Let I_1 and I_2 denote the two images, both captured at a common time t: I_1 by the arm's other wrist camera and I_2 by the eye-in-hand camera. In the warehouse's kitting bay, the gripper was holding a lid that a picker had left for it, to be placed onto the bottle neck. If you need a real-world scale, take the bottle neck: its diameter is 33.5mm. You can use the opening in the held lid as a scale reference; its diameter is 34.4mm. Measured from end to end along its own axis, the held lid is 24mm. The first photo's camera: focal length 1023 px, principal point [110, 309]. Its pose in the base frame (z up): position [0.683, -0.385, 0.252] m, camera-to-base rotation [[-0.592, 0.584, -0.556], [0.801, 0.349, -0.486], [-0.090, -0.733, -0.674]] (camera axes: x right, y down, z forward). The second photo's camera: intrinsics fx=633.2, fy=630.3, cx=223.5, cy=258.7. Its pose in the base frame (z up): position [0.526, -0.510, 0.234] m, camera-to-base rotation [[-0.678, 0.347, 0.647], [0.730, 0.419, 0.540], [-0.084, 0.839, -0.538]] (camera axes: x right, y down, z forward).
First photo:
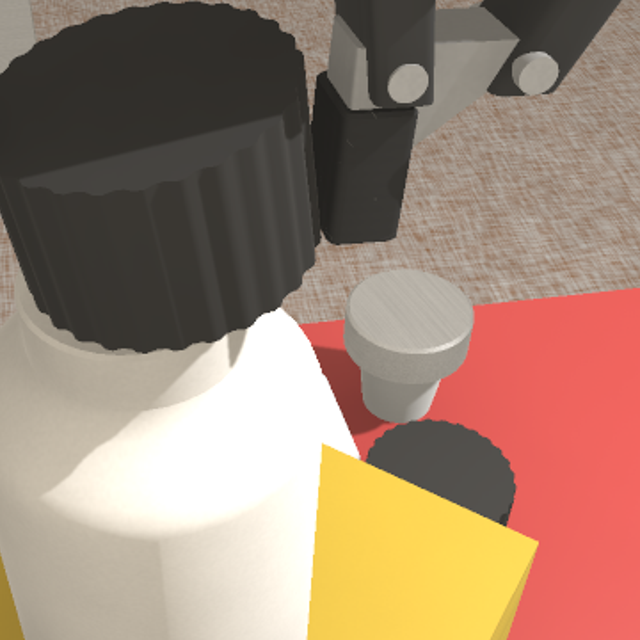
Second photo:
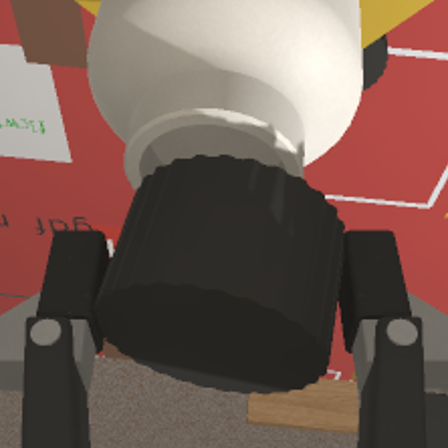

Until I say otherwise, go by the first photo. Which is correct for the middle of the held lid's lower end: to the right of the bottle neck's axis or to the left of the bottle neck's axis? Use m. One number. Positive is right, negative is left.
0.0057
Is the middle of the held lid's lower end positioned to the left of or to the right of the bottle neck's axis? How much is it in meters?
Right, 0.0057 m
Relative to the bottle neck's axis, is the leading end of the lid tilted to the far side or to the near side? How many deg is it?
Far side, 1 degree
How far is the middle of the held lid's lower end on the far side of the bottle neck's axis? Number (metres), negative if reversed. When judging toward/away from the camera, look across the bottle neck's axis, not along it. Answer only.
-0.0038
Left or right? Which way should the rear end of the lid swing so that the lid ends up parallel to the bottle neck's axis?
Right
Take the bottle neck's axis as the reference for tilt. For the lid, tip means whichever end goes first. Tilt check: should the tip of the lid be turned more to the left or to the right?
left
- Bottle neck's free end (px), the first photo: [131, 274]
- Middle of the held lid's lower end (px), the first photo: [170, 243]
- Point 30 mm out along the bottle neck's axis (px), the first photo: [112, 87]
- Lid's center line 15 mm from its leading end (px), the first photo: [148, 152]
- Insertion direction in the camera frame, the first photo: [0.09, 0.73, 0.67]
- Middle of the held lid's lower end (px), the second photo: [238, 227]
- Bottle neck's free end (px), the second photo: [212, 177]
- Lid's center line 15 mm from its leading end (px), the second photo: [220, 297]
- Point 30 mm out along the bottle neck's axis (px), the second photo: [195, 321]
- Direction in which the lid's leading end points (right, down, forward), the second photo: [0.21, -0.83, 0.52]
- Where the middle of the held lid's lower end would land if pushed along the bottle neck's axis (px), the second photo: [241, 193]
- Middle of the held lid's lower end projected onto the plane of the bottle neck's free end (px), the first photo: [173, 288]
